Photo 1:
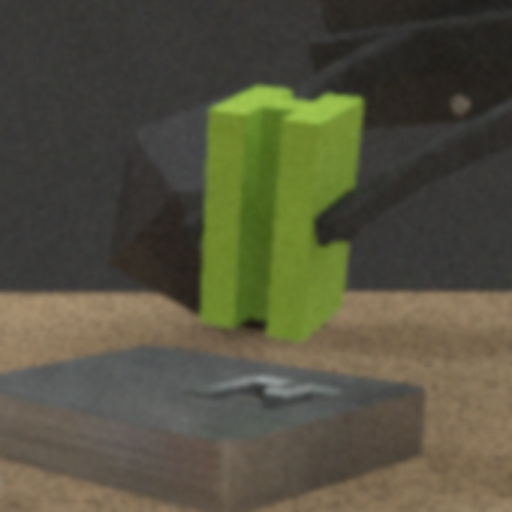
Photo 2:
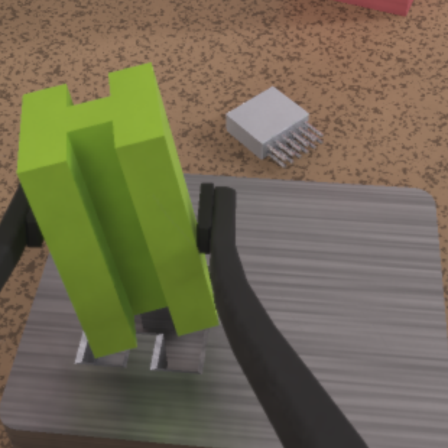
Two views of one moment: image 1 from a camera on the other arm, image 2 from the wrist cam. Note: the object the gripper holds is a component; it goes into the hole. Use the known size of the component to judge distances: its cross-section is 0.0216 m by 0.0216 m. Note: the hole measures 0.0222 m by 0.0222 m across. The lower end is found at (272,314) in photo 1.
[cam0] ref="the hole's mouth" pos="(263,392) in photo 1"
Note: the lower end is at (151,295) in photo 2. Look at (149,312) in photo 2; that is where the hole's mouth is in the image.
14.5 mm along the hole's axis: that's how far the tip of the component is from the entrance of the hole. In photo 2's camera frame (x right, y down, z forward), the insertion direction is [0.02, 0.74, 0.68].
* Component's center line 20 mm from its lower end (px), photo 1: (279,215)
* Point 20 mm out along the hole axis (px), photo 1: (265,291)
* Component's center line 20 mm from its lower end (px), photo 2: (123,213)
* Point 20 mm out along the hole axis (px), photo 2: (139,250)
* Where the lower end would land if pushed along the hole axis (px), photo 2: (158,339)
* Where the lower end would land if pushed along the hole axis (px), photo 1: (270,385)
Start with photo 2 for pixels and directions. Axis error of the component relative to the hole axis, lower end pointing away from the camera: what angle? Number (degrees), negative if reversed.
-11
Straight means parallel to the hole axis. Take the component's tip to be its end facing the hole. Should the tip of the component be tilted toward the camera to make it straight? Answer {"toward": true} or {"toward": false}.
{"toward": false}
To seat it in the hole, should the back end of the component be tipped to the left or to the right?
right
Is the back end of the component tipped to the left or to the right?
left
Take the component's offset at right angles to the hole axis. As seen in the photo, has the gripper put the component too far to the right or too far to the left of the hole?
It has put it too far to the right.
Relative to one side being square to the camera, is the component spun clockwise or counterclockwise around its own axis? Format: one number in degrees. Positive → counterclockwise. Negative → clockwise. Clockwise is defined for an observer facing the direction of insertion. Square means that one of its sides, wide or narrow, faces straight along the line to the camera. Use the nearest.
-9
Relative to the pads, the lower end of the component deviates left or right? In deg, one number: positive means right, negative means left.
13
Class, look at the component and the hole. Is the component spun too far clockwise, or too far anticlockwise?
anticlockwise
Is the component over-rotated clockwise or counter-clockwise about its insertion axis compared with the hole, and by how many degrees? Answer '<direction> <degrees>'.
counter-clockwise 17
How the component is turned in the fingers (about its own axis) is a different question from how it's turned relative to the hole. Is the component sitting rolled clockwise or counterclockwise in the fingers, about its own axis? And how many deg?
11° counterclockwise
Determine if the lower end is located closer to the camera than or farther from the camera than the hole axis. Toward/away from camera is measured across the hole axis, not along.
Closer
